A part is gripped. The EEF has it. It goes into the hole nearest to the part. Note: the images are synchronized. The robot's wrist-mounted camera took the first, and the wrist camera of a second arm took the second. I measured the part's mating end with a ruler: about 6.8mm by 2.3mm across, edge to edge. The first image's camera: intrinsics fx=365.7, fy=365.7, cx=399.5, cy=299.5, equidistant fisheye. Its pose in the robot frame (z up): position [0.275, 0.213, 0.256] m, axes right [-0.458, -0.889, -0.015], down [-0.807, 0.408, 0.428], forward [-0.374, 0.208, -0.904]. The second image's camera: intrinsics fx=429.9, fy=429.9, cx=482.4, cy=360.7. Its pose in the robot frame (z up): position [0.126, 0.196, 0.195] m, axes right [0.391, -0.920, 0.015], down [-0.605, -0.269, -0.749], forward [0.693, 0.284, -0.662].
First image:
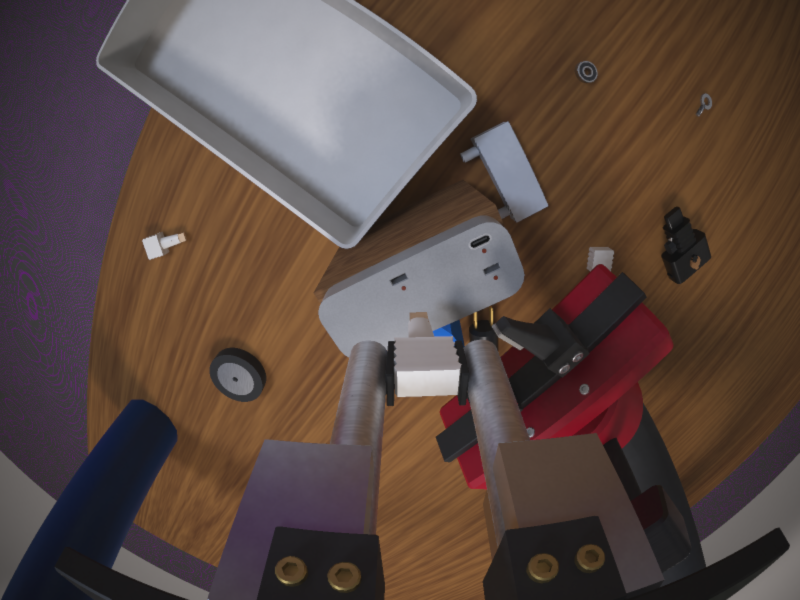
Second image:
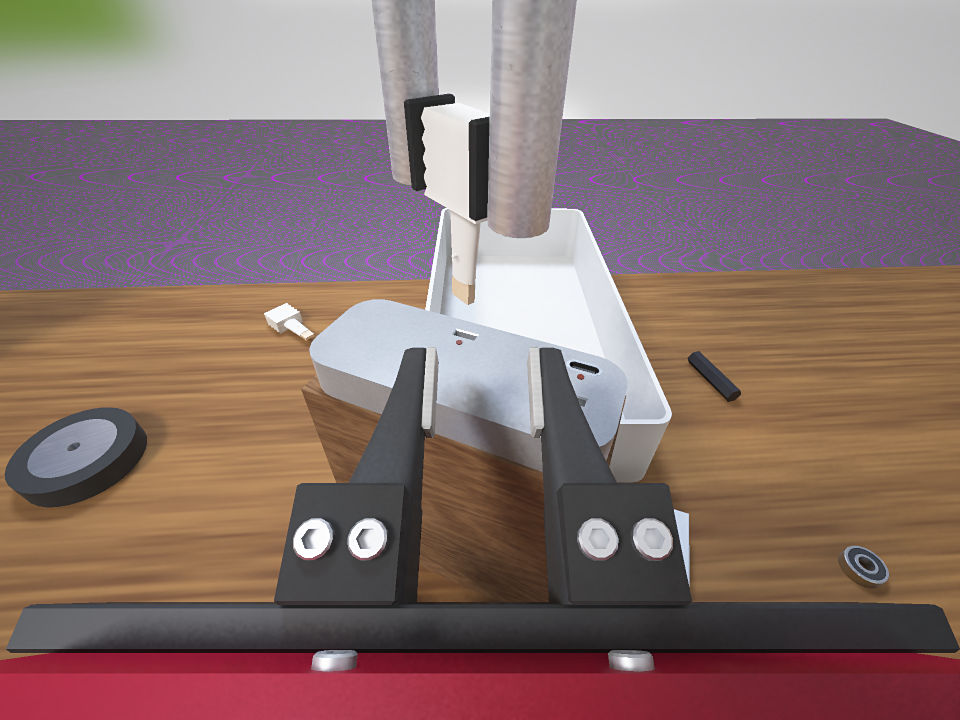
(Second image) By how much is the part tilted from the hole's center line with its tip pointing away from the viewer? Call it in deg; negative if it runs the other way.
1.0
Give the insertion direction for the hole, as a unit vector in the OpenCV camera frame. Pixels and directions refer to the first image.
[0.02, -0.43, 0.90]
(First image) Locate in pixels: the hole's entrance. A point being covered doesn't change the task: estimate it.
(398, 279)
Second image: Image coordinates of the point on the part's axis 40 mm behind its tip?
(467, 135)
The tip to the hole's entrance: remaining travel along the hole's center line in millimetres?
20.2 mm
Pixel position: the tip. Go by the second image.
(463, 298)
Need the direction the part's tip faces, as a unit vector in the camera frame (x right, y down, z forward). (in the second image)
[-0.05, 0.74, 0.67]
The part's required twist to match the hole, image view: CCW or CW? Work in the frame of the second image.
CCW
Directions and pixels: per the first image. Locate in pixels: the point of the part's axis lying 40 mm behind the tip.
(427, 375)
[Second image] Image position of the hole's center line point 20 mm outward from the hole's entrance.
(464, 279)
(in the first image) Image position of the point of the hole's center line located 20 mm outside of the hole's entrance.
(398, 299)
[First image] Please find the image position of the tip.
(418, 314)
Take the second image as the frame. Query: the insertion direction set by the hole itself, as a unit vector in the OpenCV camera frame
[-0.01, 0.75, 0.66]
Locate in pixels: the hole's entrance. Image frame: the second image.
(465, 334)
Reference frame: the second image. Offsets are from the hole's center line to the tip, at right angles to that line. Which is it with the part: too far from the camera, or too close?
Too close to the camera, 10.1 mm.
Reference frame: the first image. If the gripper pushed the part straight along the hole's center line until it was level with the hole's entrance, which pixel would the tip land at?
(416, 293)
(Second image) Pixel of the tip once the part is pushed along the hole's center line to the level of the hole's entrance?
(464, 355)
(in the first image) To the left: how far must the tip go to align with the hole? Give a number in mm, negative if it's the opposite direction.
7.6
